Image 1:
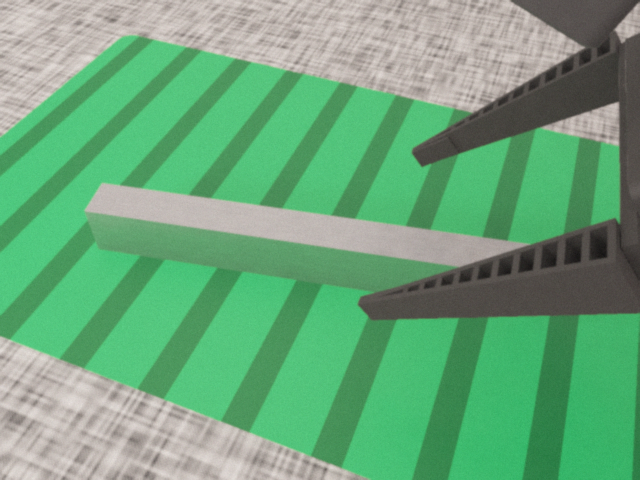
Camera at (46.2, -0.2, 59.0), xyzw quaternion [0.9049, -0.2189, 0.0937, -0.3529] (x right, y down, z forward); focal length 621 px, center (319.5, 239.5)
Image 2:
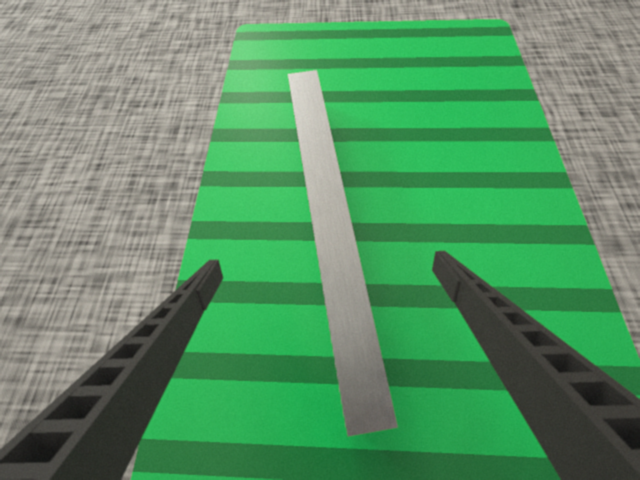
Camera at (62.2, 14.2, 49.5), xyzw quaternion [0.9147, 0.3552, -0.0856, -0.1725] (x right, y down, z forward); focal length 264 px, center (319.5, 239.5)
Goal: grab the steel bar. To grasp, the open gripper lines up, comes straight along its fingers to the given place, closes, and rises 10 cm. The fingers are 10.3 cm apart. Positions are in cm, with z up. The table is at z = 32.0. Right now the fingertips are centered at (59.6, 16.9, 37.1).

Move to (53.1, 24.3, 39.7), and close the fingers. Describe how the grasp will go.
The fingers miss it, and close on air.

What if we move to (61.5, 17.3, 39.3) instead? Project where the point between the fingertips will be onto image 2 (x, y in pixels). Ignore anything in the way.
(367, 272)

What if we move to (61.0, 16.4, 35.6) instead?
(340, 296)
